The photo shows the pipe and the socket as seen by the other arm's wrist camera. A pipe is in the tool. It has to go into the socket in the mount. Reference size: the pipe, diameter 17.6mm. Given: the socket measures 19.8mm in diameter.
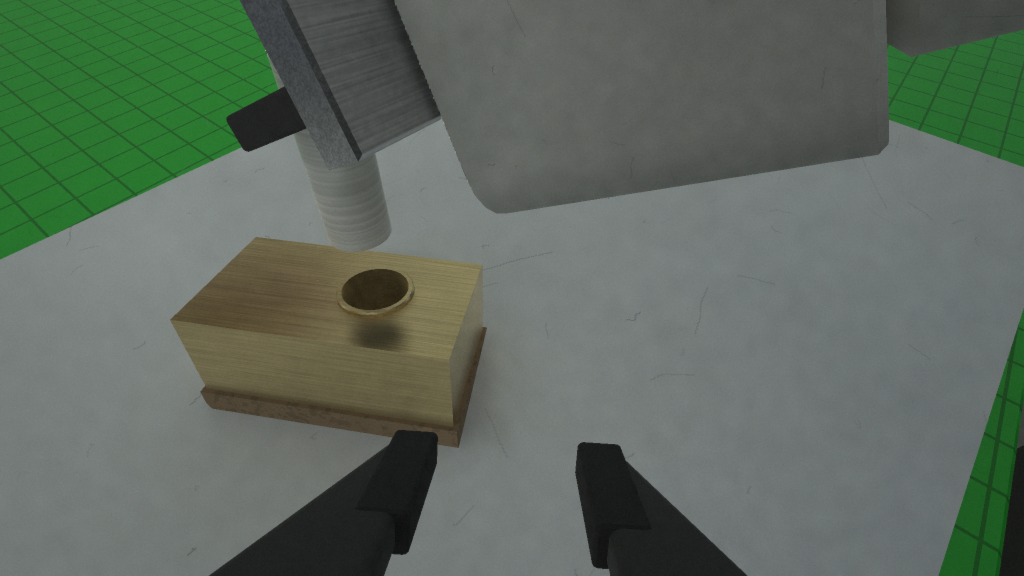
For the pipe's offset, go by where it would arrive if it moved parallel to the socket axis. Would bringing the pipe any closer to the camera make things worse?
No
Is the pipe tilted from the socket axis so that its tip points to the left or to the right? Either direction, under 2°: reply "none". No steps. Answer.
Right
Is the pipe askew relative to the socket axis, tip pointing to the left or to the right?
Right
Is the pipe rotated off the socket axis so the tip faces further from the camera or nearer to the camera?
Further
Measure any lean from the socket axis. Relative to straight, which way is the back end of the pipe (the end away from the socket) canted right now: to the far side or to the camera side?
Camera side
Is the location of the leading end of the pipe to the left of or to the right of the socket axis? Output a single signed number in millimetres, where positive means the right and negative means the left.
-1.4
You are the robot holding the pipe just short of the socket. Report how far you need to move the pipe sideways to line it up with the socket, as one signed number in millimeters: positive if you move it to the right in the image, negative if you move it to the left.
+1.4 mm
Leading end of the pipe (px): (360, 232)
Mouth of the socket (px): (375, 288)
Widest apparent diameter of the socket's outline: 68 px
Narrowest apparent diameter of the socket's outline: 40 px
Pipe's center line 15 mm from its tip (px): (347, 186)
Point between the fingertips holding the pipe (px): (302, 110)
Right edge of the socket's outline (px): (408, 282)
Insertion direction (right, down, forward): [-0.03, 0.78, 0.63]
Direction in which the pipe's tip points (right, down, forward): [0.01, 0.73, 0.68]
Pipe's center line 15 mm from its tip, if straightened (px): (351, 184)
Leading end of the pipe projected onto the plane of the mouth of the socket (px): (369, 283)
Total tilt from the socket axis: 5°
